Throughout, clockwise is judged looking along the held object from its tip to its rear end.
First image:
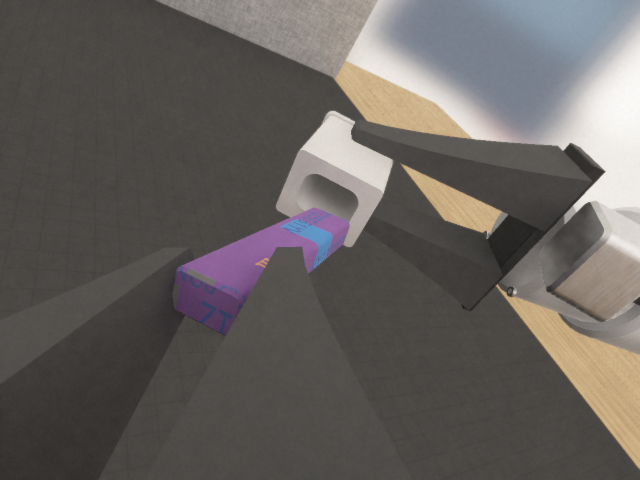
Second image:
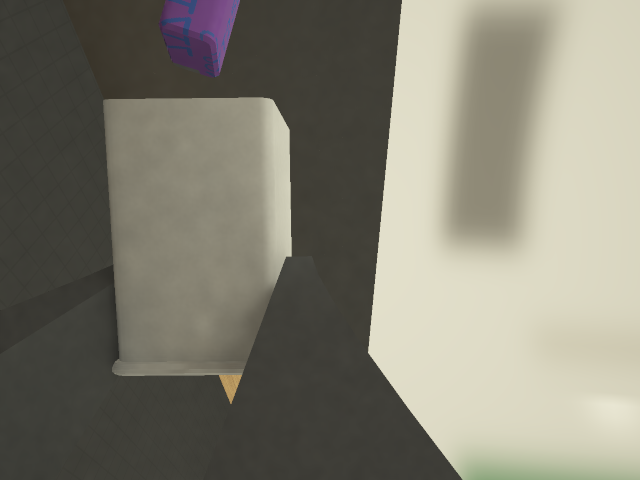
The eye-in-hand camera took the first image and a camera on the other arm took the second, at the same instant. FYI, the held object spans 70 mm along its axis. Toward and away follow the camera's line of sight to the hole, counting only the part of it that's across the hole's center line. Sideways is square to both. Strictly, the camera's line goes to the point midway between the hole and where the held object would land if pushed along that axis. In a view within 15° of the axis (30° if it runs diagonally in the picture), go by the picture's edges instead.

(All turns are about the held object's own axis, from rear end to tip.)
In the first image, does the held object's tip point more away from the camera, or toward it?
away

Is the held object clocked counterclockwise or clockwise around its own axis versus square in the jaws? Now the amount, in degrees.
20° counterclockwise

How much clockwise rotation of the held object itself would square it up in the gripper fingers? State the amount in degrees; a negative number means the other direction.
20
